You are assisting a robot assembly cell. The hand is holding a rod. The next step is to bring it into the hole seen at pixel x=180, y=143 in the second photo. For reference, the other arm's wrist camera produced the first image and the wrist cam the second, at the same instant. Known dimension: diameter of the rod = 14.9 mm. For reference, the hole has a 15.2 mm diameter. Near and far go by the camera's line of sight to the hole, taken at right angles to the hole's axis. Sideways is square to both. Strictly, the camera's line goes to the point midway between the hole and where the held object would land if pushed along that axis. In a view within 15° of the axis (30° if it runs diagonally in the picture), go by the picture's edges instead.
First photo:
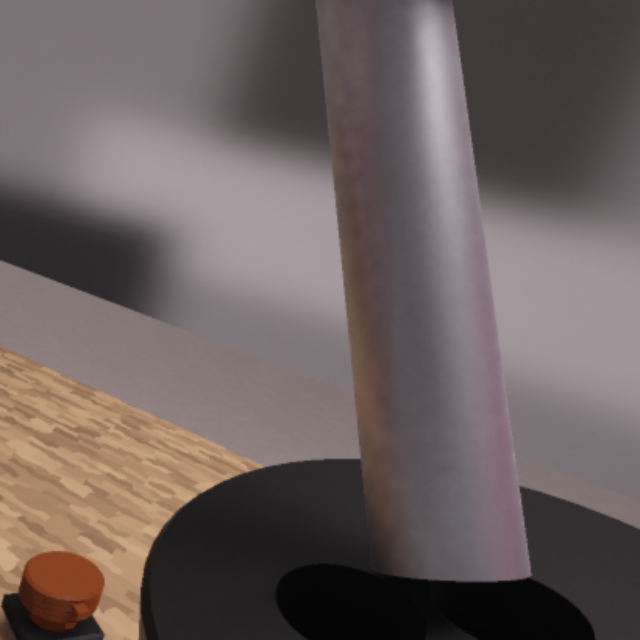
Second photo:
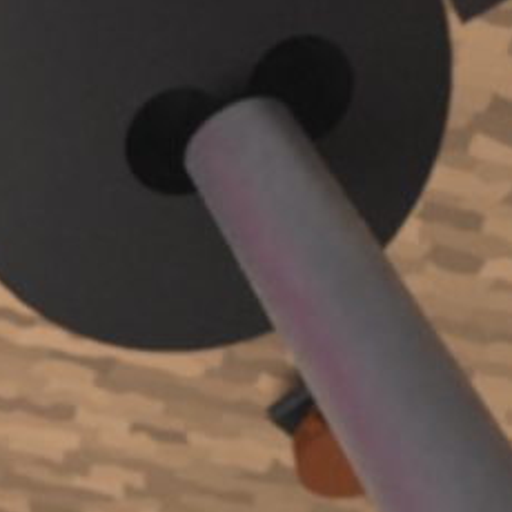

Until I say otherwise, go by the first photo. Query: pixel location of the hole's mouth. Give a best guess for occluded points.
(507, 607)
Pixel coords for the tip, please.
(447, 570)
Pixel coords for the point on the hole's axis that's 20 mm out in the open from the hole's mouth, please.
(556, 441)
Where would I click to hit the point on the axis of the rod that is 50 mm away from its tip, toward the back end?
(396, 141)
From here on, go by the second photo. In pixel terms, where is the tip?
(238, 141)
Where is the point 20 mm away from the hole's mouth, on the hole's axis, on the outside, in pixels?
(225, 201)
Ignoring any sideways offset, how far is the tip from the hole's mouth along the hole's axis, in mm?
3.9 mm
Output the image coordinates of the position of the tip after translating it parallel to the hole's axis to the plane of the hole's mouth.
(229, 131)
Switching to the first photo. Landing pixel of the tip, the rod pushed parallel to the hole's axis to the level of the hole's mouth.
(439, 599)
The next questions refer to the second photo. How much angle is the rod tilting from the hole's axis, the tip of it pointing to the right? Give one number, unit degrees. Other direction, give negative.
-11
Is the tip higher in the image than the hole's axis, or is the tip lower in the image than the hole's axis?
Higher
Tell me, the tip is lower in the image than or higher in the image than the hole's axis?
Higher
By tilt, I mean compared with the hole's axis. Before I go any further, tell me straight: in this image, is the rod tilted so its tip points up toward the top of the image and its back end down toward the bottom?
Yes
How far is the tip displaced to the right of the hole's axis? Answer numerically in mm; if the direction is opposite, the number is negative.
6.6
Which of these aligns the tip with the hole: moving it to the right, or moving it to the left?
Left
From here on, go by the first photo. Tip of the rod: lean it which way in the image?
Left
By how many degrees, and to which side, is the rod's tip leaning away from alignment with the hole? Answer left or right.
19 degrees, right
